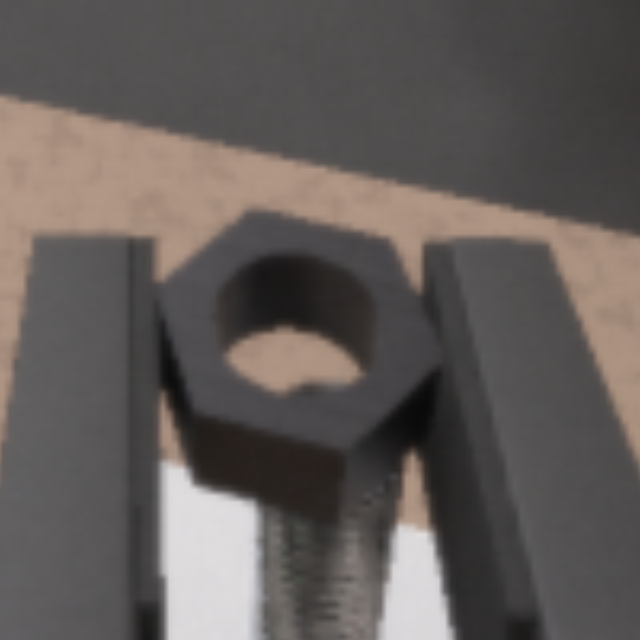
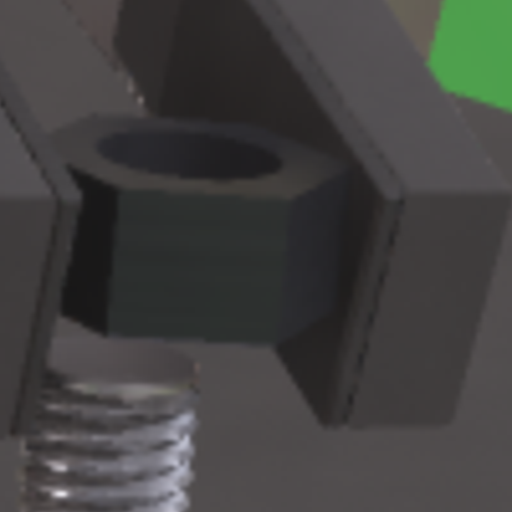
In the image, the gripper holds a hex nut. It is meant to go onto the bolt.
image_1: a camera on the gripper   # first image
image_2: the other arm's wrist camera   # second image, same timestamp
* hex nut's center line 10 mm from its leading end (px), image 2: x=188, y=157
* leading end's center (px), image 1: x=290, y=399
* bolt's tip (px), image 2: x=115, y=359
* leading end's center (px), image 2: x=174, y=302
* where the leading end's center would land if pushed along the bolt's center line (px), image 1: x=287, y=429
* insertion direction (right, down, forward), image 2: [-0.10, 0.94, 0.34]
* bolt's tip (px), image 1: x=332, y=440
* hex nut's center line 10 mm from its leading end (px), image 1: x=296, y=323
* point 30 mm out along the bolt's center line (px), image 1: x=359, y=199
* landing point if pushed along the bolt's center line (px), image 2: x=168, y=362
